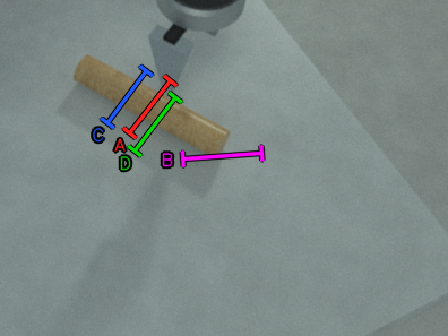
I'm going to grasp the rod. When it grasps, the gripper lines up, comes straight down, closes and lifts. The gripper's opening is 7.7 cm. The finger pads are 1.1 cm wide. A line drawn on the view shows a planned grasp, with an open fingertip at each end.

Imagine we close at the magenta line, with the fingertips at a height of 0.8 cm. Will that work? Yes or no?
No
